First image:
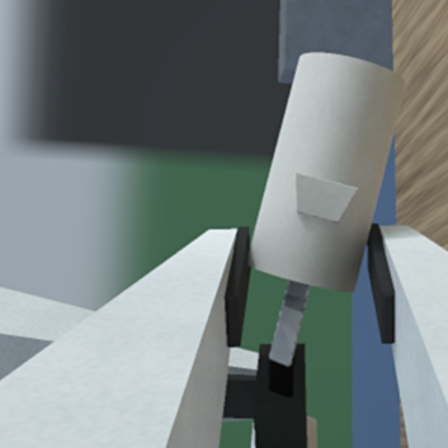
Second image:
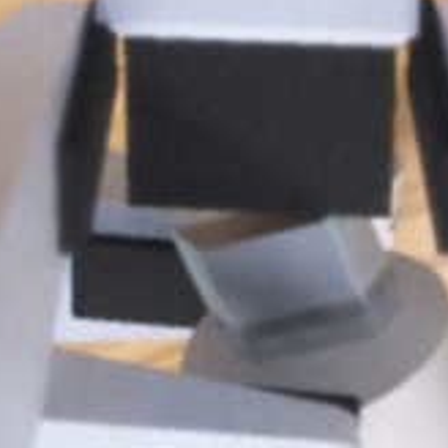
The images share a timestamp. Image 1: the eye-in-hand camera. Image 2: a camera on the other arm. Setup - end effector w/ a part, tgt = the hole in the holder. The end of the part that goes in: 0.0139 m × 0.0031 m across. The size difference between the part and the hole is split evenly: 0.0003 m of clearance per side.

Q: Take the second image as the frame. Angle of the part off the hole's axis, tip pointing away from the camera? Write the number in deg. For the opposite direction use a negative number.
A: -15

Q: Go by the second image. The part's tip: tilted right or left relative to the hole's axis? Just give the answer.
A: left

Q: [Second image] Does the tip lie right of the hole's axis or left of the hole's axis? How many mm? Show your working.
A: Tip at (262, 221), hole at (263, 188)
Gap along the axis ≈ 2.6 mm
Pushed straight in, it lands at (261, 188)
Its miss has a component of 1.3 px left
Scale that way ≈ 14.5 px/mm
Offset = 1.3 / 14.5 = 0.1 mm
Final answer: left, 0.1 mm

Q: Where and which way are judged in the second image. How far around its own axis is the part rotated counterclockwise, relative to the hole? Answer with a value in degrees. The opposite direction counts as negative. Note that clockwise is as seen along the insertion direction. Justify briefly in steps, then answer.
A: Across its tip, its midline runs from (175, 242) to (349, 200)
Matched to the hole, that would run from (176, 240) to (349, 202)
So it's rolled about 2° clockwise
Final answer: -2
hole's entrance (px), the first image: (280, 371)
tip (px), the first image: (280, 355)
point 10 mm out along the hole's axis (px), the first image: (278, 307)
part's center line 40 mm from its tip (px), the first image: (348, 88)
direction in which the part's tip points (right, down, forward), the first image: [-0.25, 0.96, -0.09]
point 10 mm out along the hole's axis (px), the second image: (263, 317)
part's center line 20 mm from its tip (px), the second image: (350, 412)
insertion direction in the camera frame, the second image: [0.00, -0.97, -0.26]
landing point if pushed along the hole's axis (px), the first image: (280, 372)
